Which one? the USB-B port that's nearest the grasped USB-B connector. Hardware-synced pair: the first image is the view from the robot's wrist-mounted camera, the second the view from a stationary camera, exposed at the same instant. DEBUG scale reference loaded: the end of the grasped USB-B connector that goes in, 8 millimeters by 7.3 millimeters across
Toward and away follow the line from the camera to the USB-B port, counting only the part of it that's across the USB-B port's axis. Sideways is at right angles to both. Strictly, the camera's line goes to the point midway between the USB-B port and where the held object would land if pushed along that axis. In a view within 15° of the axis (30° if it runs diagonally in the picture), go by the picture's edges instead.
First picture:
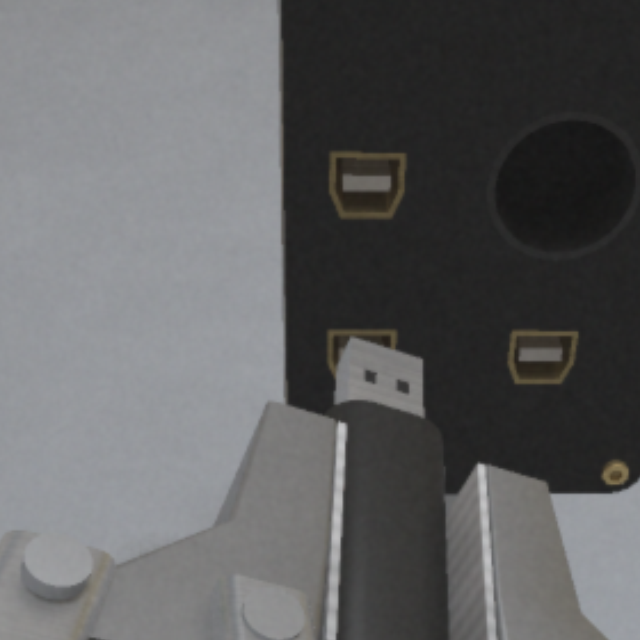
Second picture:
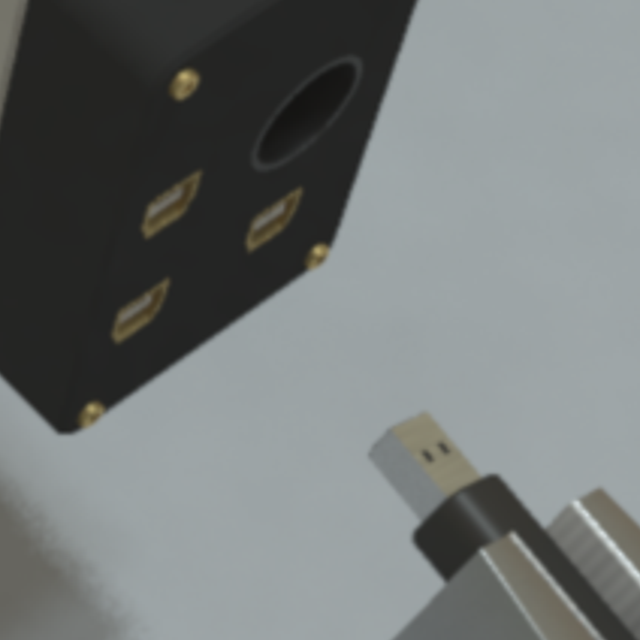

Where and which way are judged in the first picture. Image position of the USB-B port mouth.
(366, 185)
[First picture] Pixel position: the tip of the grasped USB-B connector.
(374, 371)
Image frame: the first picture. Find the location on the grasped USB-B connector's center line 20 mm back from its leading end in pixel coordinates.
(371, 507)
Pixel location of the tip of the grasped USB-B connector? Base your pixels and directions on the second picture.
(393, 434)
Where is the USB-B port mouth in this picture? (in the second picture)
(169, 206)
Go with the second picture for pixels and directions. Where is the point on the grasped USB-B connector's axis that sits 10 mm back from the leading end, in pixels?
(442, 493)
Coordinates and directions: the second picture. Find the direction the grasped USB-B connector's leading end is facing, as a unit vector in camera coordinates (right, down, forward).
[-0.54, -0.73, 0.43]
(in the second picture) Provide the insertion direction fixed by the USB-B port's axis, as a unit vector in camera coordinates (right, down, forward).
[-0.60, -0.62, 0.50]
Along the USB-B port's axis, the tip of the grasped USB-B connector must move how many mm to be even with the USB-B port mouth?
44.4 mm
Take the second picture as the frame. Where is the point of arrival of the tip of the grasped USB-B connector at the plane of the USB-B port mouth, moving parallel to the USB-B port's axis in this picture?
(161, 214)
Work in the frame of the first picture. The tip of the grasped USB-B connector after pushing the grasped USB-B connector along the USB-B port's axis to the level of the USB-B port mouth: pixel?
(356, 190)
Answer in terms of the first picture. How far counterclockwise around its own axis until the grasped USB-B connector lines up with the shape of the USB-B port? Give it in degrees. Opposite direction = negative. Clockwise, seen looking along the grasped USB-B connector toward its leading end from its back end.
19
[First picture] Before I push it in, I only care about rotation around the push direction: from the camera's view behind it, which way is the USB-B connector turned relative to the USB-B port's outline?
Clockwise
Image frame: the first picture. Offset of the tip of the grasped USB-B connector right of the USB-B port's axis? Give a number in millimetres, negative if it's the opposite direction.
-1.4
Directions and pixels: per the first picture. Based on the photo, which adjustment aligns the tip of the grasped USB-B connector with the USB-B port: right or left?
right
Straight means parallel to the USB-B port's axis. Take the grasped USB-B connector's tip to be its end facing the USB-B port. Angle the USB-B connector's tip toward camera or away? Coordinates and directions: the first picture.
away
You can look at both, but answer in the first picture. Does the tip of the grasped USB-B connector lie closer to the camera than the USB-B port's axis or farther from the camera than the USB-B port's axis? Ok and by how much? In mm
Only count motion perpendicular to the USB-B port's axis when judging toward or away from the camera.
0.4 mm farther
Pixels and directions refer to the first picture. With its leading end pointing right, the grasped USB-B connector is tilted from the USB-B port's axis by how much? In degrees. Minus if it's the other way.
5
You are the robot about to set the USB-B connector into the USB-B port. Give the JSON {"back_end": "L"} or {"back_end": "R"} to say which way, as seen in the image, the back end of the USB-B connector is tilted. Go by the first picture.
{"back_end": "L"}
